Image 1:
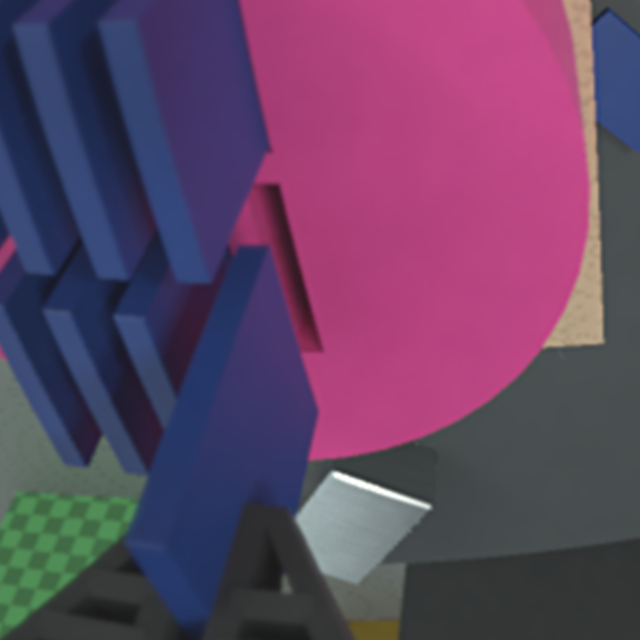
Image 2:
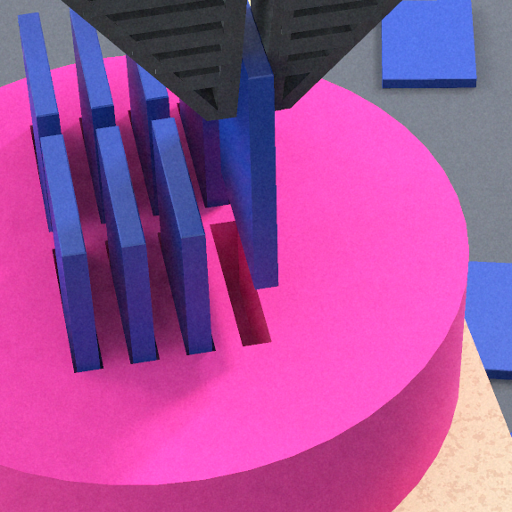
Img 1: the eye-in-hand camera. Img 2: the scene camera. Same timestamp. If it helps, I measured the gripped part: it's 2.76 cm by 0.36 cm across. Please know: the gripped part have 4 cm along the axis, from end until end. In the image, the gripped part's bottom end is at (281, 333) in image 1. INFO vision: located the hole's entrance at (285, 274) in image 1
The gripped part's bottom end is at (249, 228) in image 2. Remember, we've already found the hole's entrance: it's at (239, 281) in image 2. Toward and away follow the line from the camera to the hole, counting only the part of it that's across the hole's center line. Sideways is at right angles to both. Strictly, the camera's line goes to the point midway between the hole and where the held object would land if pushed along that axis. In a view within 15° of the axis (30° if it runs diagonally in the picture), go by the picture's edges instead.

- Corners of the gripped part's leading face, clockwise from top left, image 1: (239, 242), (270, 243), (319, 410), (292, 409)
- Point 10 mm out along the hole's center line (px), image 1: (268, 327)
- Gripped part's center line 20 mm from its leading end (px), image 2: (245, 127)
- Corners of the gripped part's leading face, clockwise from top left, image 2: (221, 173), (243, 170), (278, 287), (255, 290)
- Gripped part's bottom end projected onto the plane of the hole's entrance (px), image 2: (250, 279)
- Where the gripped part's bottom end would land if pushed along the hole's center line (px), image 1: (299, 274)

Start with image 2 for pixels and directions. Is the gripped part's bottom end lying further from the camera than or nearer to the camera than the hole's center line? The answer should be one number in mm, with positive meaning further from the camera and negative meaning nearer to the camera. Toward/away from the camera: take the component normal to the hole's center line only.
0.3

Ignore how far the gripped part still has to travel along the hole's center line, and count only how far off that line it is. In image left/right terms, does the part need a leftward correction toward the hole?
Yes

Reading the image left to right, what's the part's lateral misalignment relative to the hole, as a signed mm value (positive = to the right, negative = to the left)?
+1.8 mm

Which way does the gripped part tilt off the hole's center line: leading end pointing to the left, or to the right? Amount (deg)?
0 deg

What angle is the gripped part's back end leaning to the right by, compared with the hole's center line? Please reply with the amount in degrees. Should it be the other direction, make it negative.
0

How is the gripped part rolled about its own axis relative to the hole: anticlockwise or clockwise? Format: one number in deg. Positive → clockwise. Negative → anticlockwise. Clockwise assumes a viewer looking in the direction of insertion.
0

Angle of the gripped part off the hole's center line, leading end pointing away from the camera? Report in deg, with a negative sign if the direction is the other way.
0

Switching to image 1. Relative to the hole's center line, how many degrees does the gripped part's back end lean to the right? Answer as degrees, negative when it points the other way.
0
